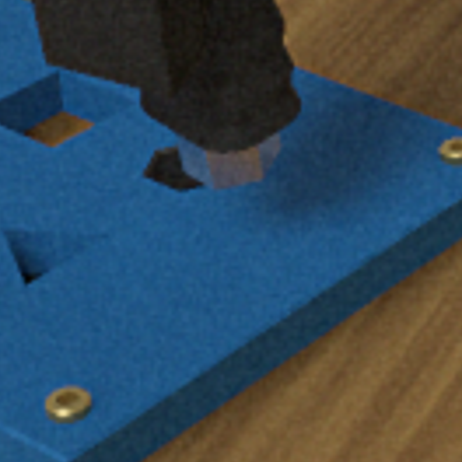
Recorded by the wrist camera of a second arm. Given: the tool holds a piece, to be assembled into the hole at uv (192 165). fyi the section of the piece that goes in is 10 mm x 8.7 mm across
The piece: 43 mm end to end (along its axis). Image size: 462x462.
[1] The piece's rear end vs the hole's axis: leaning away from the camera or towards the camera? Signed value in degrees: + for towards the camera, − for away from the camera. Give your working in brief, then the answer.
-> Leading end at (233, 162)
10 mm back along its center line: (215, 82)
If it were straight, that would be at (228, 75)
The difference has a component of 5.3 px towards the camera
At about 4.74 px/mm, that's 5.3 / 4.74 = 1.1 mm
Its rear end leans asin(1.1 / 10) = 6° that way, so its leading end points away from the camera
Answer: 6
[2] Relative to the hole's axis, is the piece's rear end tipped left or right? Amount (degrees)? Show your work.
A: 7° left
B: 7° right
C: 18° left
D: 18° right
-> Leading end at (233, 162)
10 mm back along its center line: (215, 82)
If it were straight, that would be at (228, 75)
The difference has a component of 12.8 px left
At about 10.21 px/mm, that's 12.8 / 10.21 = 1.3 mm
Its rear end leans asin(1.3 / 10) = 7° that way, so its leading end points right
Answer: A
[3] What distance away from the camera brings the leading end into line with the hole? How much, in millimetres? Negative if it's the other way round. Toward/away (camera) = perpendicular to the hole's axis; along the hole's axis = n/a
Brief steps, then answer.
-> Leading end at (233, 162), hole at (192, 165)
Gap along the axis ≈ 12.4 mm
Pushed straight in, it lands at (240, 265)
Its miss has a component of 104.1 px towards the camera
Scale that way ≈ 4.85 px/mm
Offset = 104.1 / 4.85 = 21.5 mm
Answer: 21.5
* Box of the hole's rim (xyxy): [147, 143, 236, 188]
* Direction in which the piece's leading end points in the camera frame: [0.09, 0.83, 0.55]
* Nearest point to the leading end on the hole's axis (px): (185, 66)
